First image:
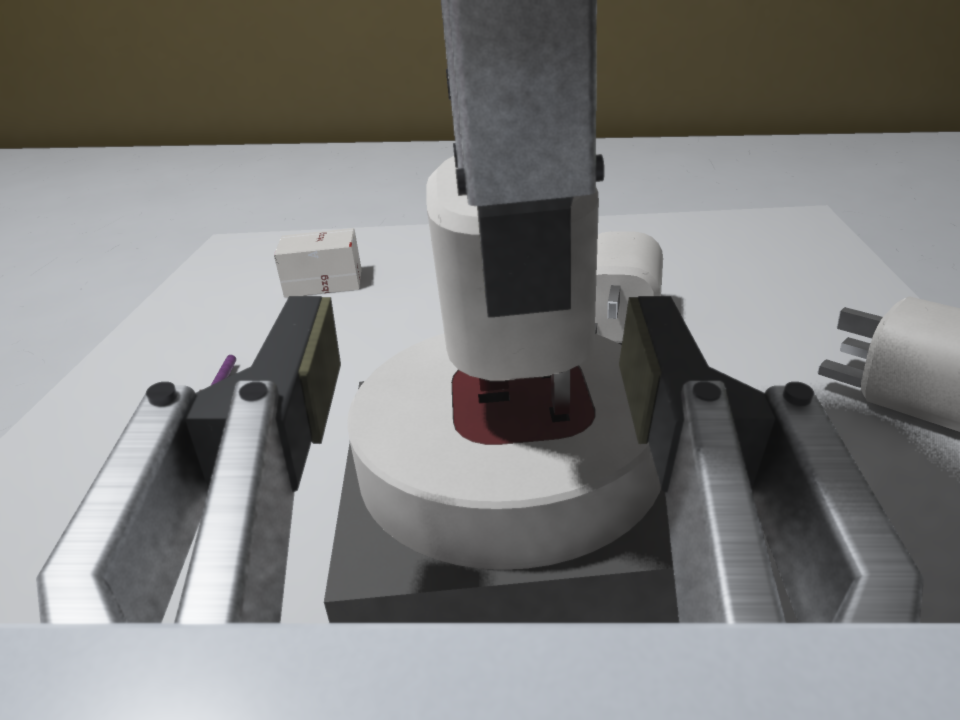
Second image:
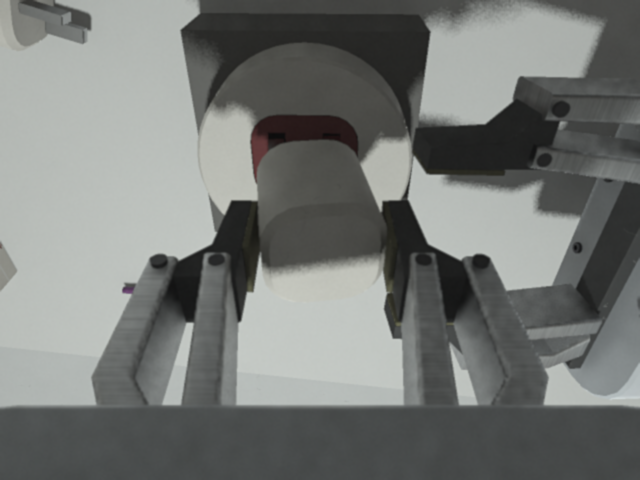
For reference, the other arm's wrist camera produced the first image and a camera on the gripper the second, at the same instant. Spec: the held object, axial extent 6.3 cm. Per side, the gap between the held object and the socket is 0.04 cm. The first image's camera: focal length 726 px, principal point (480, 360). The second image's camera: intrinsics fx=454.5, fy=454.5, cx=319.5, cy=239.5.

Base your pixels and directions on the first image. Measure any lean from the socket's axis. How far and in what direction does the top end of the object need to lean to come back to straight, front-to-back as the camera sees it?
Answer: 9° away from the camera
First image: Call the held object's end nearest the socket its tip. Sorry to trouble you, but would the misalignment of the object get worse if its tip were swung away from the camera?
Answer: Yes
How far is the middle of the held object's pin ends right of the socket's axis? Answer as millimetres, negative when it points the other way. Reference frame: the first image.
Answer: 0.3
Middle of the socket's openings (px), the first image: (520, 394)
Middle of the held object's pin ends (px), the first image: (520, 383)
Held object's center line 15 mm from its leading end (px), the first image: (518, 342)
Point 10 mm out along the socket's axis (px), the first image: (518, 364)
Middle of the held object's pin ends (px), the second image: (304, 163)
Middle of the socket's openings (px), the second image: (304, 159)
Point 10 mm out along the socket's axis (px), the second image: (303, 171)
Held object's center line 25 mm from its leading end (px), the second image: (311, 195)
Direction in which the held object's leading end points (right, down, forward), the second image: [-0.13, -0.60, 0.79]
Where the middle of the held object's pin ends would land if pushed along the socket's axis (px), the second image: (304, 159)
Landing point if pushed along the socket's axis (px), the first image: (521, 394)
